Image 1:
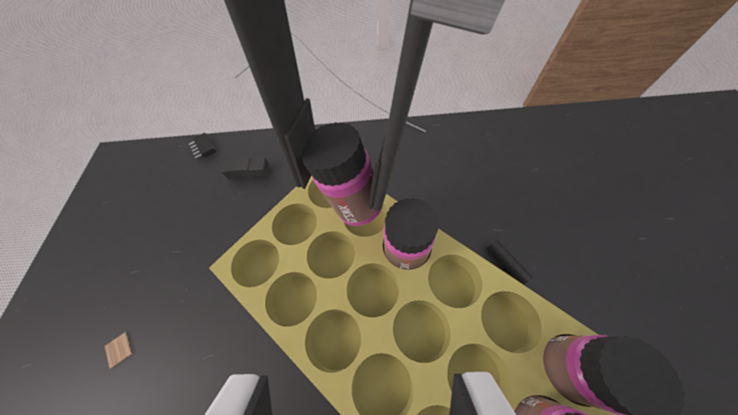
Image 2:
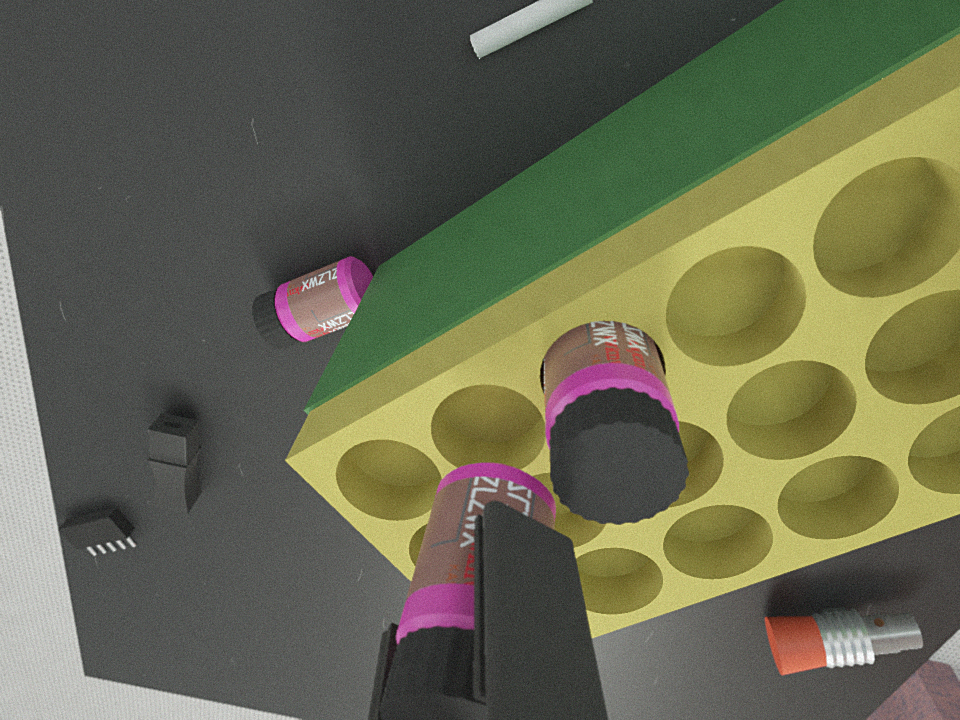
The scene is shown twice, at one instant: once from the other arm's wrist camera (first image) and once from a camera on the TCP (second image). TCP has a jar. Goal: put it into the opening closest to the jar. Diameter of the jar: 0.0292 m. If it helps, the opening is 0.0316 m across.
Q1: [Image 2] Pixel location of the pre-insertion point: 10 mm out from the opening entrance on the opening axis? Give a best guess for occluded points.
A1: [485, 456]
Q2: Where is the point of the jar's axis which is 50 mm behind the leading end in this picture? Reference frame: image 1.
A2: [331, 148]
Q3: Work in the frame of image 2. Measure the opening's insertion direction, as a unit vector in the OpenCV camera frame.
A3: [0.07, -0.52, 0.85]
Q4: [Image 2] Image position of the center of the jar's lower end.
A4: [497, 496]
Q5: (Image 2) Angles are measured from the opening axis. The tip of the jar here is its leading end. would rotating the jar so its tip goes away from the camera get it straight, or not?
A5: yes
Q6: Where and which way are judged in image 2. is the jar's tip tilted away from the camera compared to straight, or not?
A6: no
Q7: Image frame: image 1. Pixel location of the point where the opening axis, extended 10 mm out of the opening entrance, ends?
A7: [364, 208]
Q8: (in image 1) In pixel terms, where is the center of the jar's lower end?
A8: [360, 205]
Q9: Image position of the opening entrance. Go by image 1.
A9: [365, 215]
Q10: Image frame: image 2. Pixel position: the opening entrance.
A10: [488, 432]
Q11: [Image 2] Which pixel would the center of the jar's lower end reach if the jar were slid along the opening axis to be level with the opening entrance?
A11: [501, 439]
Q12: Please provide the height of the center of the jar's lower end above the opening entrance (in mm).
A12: 22.2 mm
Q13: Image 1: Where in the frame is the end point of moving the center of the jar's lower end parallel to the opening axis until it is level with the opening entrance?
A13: [363, 220]
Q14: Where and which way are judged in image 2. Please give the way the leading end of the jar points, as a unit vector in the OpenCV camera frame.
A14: [0.17, -0.63, 0.75]
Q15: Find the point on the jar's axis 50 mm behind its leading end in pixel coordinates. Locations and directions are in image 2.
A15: [456, 711]
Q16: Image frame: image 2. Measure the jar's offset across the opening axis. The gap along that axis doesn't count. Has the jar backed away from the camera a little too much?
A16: Yes
